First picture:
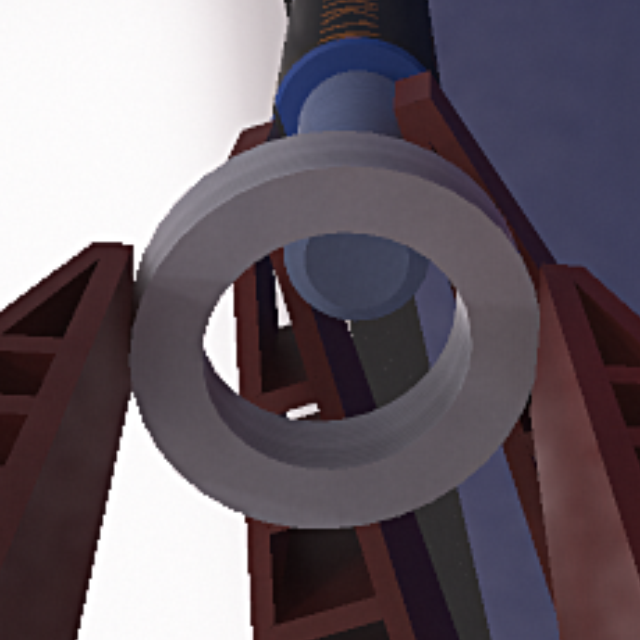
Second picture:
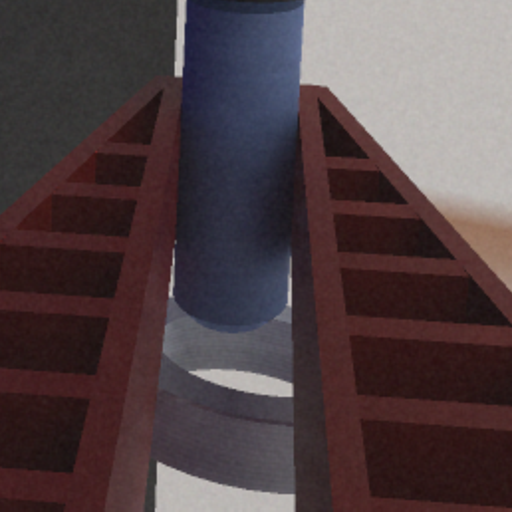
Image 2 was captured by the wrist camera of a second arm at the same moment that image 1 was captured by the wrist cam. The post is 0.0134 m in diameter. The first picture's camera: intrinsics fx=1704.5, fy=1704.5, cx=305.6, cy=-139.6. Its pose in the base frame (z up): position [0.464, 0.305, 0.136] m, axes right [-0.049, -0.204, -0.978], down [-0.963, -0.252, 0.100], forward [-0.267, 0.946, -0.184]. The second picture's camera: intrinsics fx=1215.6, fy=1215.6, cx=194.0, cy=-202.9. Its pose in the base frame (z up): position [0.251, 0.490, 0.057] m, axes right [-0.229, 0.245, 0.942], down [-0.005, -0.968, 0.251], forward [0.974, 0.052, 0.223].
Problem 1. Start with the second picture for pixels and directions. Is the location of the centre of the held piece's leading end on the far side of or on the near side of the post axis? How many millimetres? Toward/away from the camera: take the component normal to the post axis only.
Near side, 2.2 mm
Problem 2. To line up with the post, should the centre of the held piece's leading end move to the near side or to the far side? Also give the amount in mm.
Far side, 2.2 mm
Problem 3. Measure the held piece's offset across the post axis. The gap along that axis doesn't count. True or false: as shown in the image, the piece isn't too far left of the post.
True
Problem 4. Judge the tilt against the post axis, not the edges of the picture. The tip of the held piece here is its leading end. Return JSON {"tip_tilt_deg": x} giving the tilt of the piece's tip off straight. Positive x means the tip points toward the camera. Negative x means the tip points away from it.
{"tip_tilt_deg": -10}
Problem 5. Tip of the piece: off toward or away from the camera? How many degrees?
Away, 10°
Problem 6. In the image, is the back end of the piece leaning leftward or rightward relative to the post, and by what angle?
Leftward, 5°
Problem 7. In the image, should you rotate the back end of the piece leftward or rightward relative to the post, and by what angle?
Rightward, 5°
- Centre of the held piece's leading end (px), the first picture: (328, 309)
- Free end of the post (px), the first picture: (356, 260)
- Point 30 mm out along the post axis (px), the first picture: (354, 420)
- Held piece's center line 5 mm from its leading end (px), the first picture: (335, 341)
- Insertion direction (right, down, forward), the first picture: [0.03, -0.16, 0.99]
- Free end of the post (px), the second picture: (229, 310)
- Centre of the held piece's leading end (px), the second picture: (256, 351)
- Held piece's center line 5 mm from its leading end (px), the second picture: (250, 395)
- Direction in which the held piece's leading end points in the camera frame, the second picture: [0.14, -0.99, 0.06]
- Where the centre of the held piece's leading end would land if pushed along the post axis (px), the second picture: (258, 323)
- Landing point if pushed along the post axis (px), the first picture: (329, 293)
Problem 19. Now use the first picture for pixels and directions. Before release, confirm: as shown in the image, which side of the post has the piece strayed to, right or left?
Left
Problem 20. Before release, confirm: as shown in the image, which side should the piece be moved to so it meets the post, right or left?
Right
